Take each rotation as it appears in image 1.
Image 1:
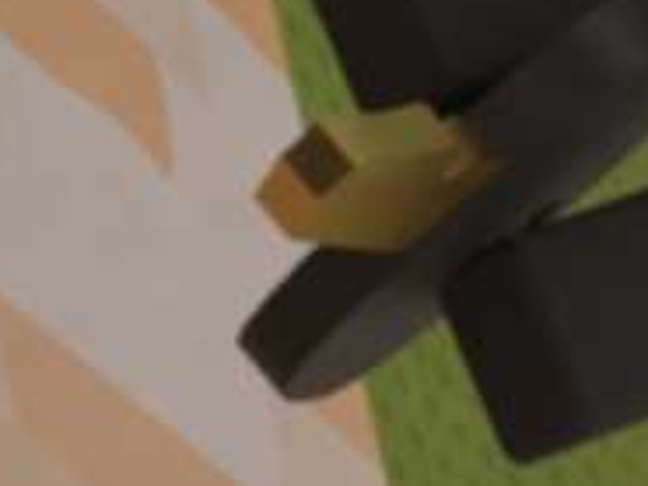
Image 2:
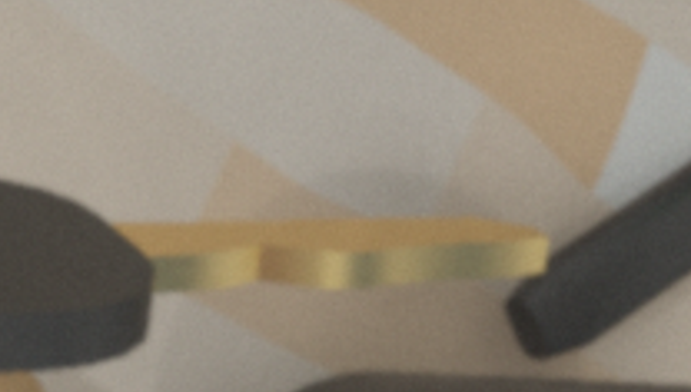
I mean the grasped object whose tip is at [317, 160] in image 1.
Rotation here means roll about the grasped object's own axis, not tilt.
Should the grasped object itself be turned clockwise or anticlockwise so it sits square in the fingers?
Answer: clockwise
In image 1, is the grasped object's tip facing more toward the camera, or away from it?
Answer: toward
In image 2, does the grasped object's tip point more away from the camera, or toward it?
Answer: away
